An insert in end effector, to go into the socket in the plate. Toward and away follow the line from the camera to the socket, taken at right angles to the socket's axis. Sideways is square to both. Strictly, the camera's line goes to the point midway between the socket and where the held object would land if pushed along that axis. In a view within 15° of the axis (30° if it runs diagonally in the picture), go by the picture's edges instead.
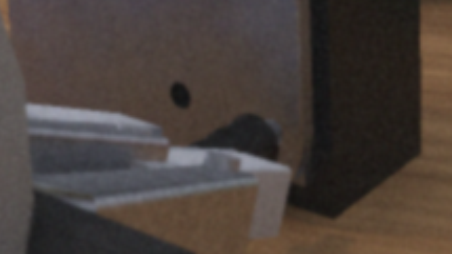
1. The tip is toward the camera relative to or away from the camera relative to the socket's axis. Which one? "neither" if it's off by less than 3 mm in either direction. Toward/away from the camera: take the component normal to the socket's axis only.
toward
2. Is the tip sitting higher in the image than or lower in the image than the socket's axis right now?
lower
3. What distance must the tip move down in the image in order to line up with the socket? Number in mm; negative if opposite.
-13.5
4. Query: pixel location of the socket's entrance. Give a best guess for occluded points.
[180, 95]
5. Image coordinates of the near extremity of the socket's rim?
[188, 90]
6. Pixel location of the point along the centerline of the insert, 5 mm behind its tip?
[255, 142]
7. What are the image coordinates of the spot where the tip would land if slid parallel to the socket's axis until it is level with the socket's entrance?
[284, 124]
